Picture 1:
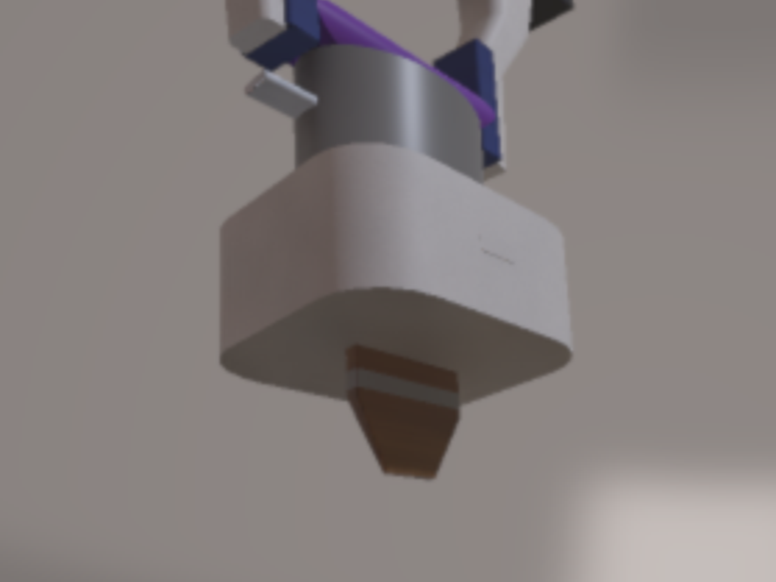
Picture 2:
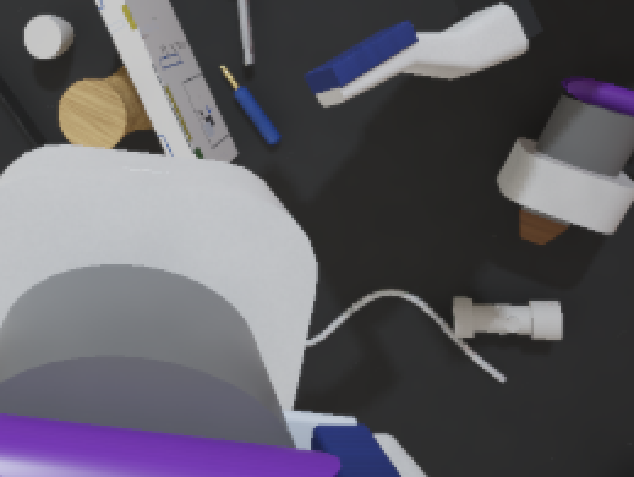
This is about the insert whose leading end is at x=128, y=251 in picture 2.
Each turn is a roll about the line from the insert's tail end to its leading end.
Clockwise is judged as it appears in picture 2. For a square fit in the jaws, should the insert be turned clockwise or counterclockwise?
Counterclockwise
